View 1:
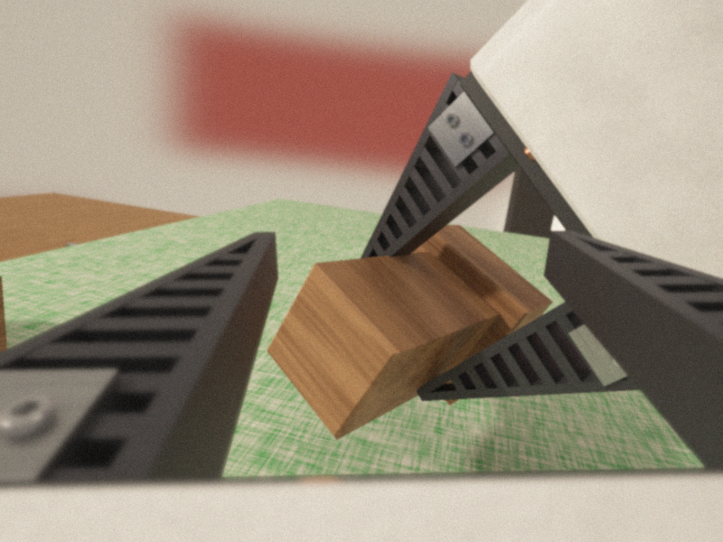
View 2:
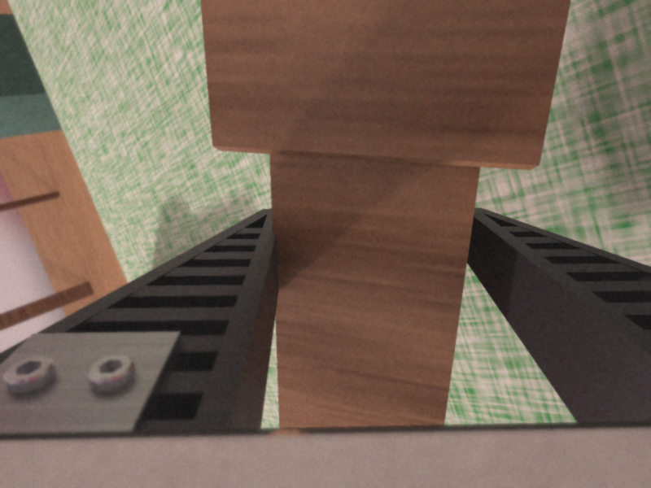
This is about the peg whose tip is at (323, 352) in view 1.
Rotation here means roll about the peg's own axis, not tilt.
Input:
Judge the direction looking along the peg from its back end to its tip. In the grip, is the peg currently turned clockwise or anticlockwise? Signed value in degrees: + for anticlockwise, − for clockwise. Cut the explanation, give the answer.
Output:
-17
